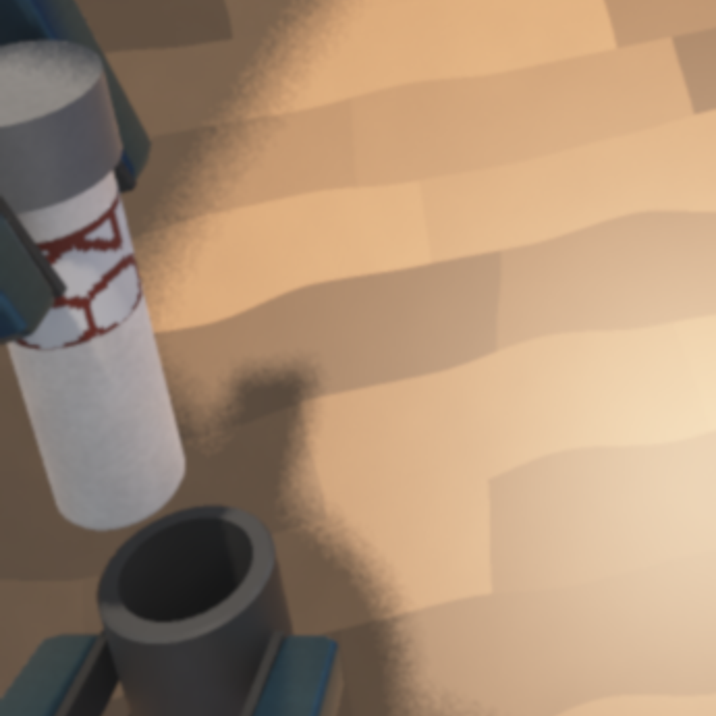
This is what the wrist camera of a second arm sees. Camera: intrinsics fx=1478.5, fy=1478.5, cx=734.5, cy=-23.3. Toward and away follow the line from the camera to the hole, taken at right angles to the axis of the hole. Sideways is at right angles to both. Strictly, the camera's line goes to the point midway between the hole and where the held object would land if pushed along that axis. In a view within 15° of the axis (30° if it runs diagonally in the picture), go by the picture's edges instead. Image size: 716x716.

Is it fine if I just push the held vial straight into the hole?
Not yet. Move the held vial 4 mm right and 3 mm toward the camera. Then guide it straight in.
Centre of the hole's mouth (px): (186, 568)
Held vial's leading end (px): (123, 486)
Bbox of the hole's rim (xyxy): [118, 517, 253, 622]
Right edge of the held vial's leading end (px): (179, 466)
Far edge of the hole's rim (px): (173, 524)
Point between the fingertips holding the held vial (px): (71, 247)
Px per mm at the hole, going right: 10.9
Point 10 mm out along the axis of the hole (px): (167, 496)
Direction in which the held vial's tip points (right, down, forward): [0.01, 0.89, 0.46]
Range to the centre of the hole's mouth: 17.1 cm
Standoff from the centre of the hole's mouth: 10 mm
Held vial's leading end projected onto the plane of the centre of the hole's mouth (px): (143, 558)
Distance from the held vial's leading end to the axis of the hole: 5 mm
